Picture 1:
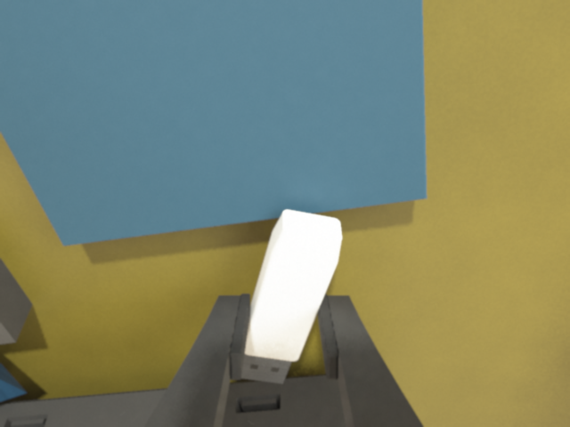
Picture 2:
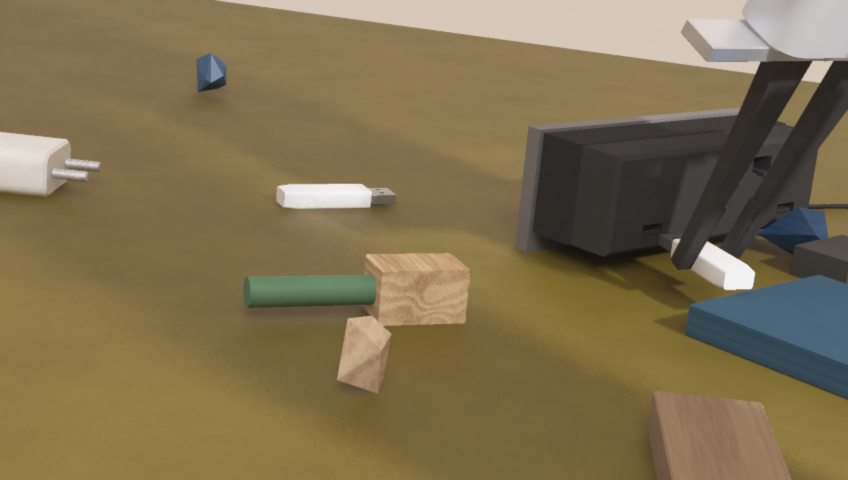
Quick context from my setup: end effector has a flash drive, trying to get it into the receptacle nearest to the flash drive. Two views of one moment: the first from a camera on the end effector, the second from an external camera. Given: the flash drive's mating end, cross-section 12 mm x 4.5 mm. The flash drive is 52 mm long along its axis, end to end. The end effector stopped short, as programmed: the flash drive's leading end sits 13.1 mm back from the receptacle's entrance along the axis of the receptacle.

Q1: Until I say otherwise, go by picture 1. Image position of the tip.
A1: (260, 373)

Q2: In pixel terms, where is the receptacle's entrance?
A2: (258, 403)

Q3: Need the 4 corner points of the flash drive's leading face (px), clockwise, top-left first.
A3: (237, 363), (282, 369), (282, 384), (236, 378)

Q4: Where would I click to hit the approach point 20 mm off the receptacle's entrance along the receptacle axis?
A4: (244, 358)

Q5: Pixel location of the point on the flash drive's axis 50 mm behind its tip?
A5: (309, 232)

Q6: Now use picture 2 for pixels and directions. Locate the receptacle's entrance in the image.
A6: (652, 229)

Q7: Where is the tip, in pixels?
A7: (672, 239)

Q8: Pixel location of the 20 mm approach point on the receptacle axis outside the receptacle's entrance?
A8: (690, 243)

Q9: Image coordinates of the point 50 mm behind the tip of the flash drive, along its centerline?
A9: (736, 278)

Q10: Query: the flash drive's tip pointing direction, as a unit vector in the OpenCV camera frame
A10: [-0.32, -0.29, 0.90]

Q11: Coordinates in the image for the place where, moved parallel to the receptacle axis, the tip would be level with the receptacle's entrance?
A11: (647, 230)

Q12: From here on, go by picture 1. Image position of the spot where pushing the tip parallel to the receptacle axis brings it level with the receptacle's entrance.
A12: (268, 402)

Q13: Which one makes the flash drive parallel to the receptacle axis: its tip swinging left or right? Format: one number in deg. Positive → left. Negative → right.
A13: -21

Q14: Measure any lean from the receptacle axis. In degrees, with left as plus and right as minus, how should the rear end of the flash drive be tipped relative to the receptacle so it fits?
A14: +21°

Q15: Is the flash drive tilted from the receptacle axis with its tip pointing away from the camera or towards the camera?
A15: Away

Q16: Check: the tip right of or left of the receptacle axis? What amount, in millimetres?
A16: Right, 2.8 mm

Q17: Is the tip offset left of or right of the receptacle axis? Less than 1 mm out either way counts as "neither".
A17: Right
